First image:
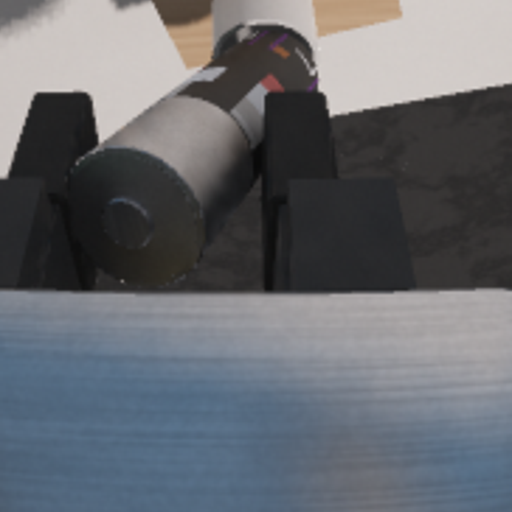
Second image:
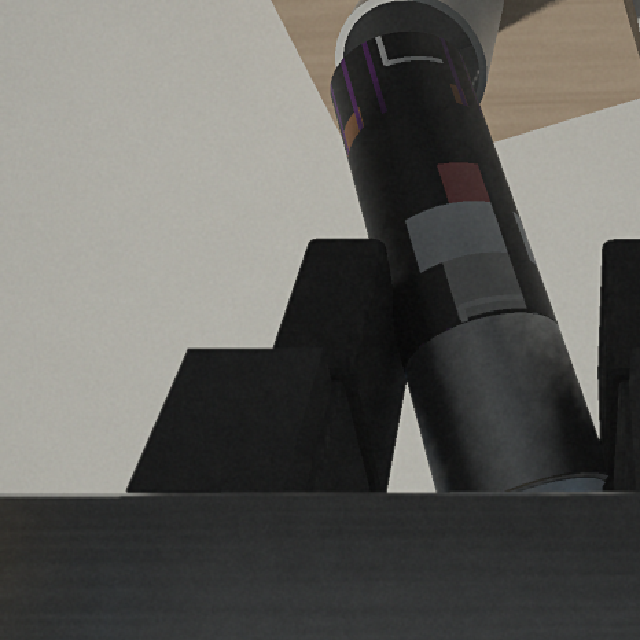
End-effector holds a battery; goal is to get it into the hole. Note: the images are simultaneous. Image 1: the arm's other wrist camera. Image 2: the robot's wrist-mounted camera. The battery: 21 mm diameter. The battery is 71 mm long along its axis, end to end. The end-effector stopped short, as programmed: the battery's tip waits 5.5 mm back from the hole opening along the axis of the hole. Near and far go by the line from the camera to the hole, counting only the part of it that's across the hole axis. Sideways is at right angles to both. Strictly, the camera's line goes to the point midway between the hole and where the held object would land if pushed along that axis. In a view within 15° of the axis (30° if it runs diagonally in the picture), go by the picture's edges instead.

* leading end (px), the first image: (271, 77)
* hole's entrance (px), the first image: (265, 60)
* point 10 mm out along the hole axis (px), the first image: (267, 92)
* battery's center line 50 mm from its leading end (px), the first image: (185, 164)
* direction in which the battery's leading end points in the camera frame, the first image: [0.29, -0.37, 0.88]
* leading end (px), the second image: (399, 82)
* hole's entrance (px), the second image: (411, 69)
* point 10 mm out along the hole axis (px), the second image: (401, 93)
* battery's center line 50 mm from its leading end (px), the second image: (487, 366)
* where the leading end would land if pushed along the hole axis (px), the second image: (404, 69)
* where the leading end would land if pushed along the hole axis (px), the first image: (270, 60)
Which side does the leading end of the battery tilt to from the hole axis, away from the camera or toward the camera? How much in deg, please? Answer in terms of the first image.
away, 28.4°
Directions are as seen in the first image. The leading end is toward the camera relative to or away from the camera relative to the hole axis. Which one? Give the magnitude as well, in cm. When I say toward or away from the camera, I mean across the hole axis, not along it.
0.0 cm
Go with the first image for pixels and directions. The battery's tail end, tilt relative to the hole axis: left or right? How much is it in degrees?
left, 16.4°
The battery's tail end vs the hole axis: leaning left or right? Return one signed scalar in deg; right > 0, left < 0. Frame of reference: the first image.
-16.4
